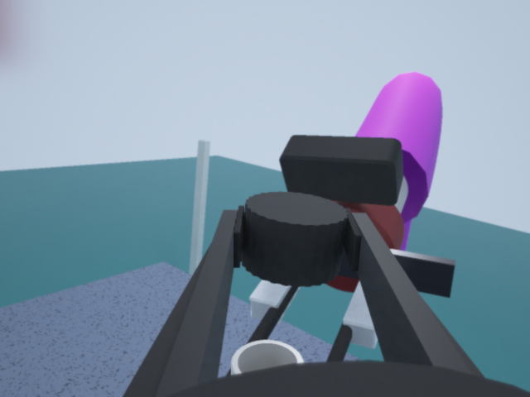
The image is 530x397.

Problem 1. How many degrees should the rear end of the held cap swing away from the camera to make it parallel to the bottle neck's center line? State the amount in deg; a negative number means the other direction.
-3

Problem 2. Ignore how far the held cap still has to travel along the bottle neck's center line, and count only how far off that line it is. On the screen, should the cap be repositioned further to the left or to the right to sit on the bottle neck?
It should be repositioned further to the left.

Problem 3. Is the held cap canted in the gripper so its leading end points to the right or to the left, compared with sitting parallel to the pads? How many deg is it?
4 degrees left

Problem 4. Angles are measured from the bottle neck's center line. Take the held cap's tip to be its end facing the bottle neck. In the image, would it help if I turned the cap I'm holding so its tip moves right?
Yes

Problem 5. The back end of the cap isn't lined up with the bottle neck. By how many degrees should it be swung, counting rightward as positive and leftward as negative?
-4°

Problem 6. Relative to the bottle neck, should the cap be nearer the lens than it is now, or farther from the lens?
Farther
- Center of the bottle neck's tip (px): (267, 362)
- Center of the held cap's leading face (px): (289, 263)
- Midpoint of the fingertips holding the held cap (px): (293, 222)
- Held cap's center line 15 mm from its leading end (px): (294, 223)
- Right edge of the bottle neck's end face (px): (302, 363)
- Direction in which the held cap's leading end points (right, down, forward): [-0.10, 0.95, 0.30]
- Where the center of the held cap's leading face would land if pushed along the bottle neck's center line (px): (285, 366)
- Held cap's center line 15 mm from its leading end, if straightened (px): (291, 224)
